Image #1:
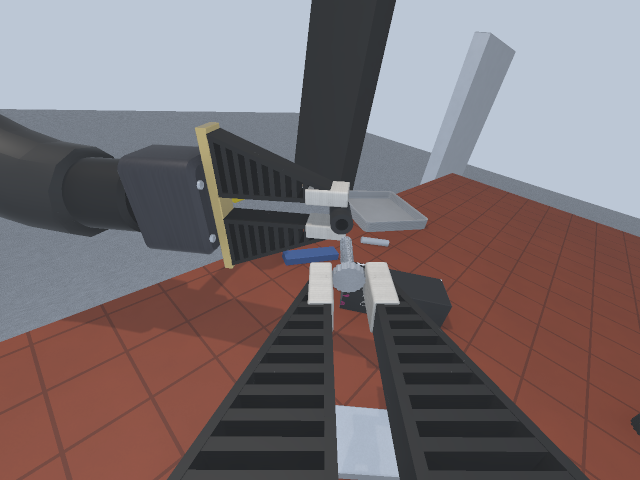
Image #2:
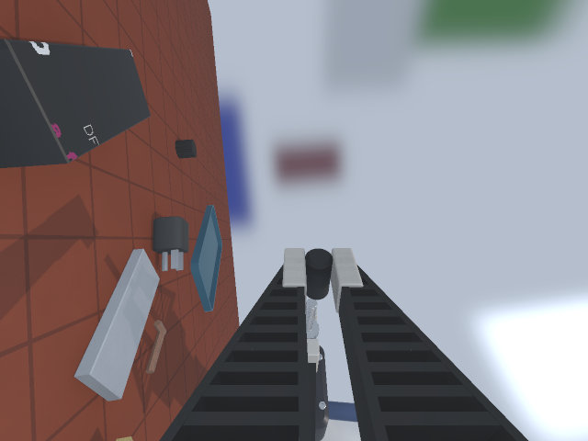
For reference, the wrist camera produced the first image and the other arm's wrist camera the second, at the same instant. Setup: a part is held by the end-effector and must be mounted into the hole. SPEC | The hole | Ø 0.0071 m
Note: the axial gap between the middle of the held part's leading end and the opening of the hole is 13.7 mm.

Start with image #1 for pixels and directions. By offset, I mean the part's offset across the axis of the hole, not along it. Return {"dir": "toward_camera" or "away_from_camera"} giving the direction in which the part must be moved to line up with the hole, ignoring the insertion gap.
{"dir": "toward_camera"}
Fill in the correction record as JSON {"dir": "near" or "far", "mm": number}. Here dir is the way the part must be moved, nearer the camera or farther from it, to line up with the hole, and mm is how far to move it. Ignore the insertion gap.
{"dir": "near", "mm": 2}
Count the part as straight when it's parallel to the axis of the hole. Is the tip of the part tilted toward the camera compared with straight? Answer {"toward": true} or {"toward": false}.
{"toward": true}
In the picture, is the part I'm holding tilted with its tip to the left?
No
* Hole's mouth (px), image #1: (341, 224)
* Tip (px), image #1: (345, 240)
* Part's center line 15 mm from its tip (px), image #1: (347, 260)
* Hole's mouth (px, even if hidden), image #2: (316, 289)
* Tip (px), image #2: (312, 302)
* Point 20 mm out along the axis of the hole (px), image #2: (314, 311)
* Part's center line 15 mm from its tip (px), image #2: (309, 318)
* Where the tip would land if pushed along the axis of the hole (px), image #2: (313, 287)
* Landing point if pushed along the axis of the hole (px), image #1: (343, 227)
